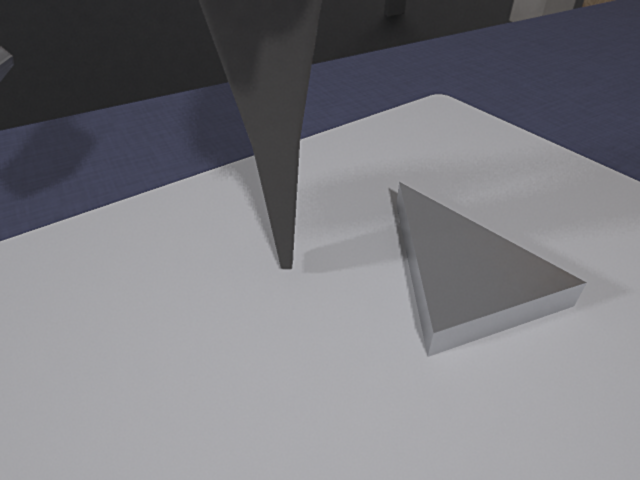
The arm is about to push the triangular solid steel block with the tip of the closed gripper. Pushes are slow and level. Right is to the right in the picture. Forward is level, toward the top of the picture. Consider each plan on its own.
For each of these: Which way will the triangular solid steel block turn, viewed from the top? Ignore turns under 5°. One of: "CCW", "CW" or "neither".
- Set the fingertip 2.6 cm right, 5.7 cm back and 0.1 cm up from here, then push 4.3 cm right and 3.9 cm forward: CCW
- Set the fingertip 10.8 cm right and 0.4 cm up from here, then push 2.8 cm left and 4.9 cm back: CW
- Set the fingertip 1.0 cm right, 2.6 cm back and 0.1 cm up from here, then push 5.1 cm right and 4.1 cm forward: CW
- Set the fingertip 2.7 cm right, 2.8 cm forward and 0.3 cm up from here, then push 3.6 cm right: CW
